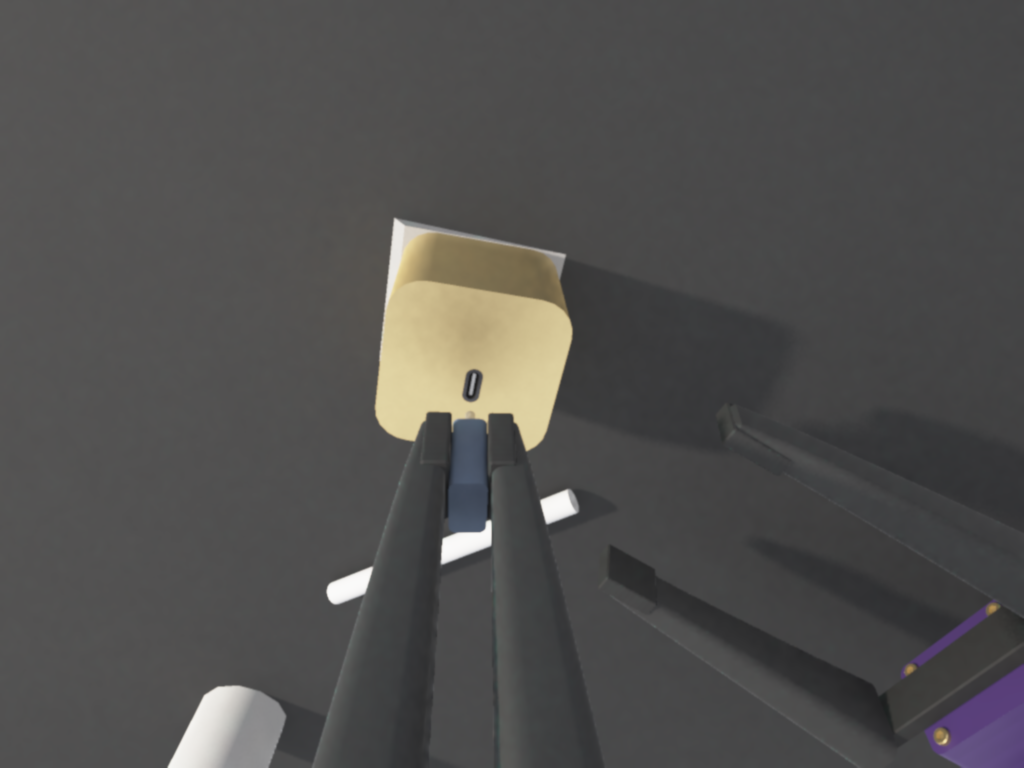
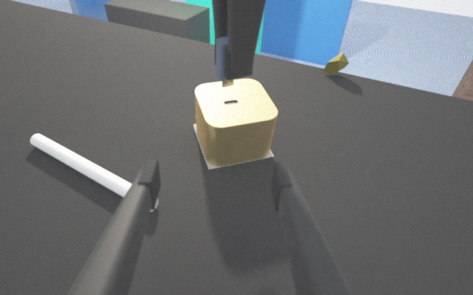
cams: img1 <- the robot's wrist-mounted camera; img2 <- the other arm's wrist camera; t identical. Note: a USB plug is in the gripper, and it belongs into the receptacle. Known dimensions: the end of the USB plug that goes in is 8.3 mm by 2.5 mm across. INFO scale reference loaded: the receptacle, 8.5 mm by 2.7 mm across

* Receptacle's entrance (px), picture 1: (472,385)
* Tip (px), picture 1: (470,423)
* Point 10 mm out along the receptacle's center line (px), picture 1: (471,406)
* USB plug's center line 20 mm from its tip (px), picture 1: (468,476)
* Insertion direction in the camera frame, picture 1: [-0.04, -0.52, 0.85]
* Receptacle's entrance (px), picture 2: (230,102)
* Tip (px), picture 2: (227,85)
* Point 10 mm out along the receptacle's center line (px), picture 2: (231,89)
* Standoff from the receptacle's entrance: 13.4 mm
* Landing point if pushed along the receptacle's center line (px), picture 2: (226,102)
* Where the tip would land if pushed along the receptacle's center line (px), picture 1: (471,395)
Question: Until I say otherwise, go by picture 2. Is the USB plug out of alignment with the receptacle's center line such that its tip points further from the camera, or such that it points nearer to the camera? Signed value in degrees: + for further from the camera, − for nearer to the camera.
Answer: 1
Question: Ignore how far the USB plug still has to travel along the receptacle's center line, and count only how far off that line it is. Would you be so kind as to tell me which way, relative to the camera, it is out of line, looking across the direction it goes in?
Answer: Toward the camera
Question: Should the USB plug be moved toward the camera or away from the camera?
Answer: away from the camera
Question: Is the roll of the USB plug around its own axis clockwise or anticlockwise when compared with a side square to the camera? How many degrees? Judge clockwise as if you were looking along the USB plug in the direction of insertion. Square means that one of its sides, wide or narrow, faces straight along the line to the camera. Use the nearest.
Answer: Hard to tell from this view: somewhere between 3 degrees anticlockwise and 34 degrees anticlockwise. I'd look again from closer, or from another side.
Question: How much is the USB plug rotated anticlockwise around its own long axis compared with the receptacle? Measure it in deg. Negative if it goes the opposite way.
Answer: 8
